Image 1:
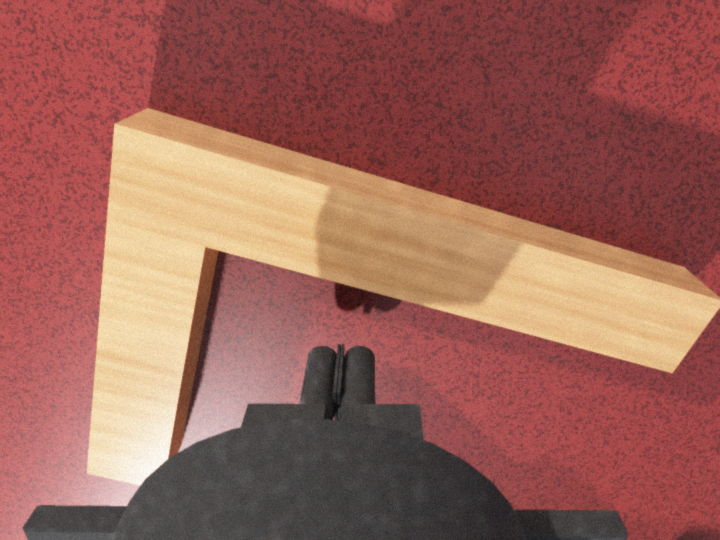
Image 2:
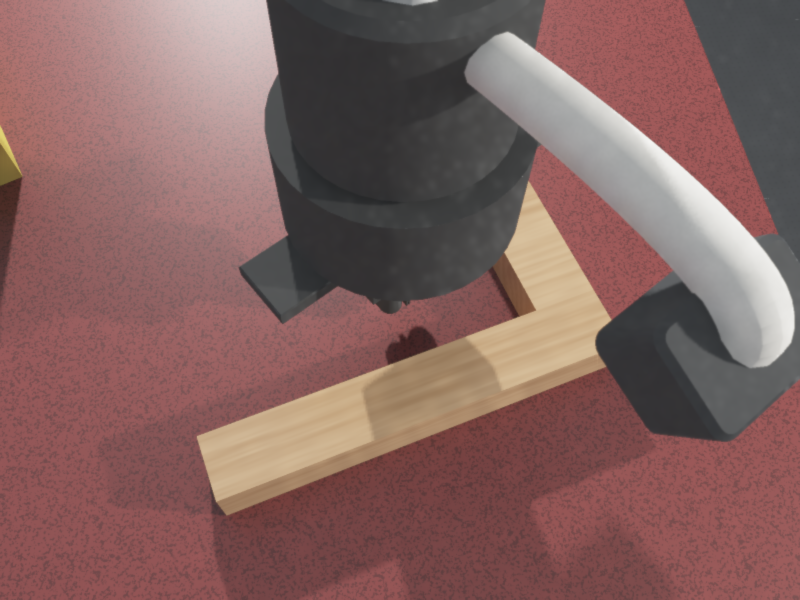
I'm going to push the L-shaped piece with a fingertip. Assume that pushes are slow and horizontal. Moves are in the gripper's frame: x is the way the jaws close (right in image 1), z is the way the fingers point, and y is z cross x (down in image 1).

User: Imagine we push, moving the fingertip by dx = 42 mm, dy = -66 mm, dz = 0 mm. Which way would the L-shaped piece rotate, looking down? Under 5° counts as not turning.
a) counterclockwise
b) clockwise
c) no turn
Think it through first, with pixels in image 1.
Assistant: The push goes from [341, 360] to [496, 151].
In image 1, it goes mostly up.
The center of mass is at [312, 289].
The push's line passes right of the center of mass.
Pushing up, right of the center of mass, turns it counterclockwise.
Answer: a

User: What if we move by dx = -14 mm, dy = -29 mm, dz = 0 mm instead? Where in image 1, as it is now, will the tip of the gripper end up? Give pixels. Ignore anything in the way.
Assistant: [291, 278]
